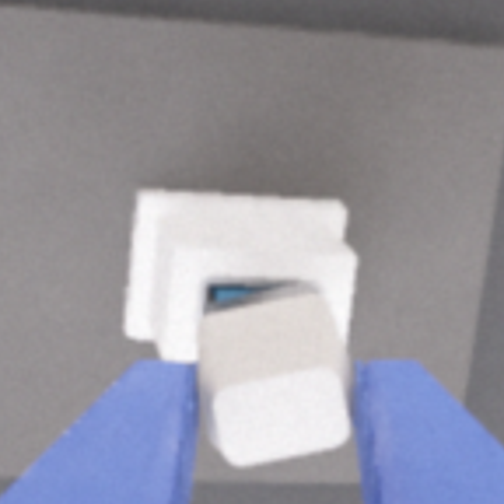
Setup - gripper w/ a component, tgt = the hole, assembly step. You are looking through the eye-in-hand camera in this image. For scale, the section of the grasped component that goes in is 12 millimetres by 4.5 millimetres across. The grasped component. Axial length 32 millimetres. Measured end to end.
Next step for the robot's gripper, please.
Tilt the component's back end 9 deg right, pivoting on its tip. Roll it 17 deg clockwise, as seen from its back end. Then push it straight in.
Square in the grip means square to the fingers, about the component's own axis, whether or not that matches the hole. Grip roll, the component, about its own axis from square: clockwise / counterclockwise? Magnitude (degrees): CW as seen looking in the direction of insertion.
counterclockwise, 11 deg
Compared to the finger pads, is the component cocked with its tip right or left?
left
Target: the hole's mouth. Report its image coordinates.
(259, 307)
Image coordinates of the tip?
(261, 310)
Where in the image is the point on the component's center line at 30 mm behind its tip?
(280, 408)
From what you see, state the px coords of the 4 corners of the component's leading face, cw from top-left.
(204, 302), (311, 280), (318, 318), (212, 340)
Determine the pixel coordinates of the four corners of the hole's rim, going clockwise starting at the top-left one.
(205, 282), (318, 287), (312, 332), (201, 327)
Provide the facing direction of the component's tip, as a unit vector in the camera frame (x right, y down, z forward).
[-0.06, -0.30, 0.95]
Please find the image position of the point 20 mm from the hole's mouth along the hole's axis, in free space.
(300, 370)
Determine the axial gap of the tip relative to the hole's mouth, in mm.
1.1 mm
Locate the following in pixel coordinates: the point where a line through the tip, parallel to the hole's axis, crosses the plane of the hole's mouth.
(259, 307)
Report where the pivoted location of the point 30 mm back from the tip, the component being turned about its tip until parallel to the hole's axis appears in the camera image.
(327, 412)
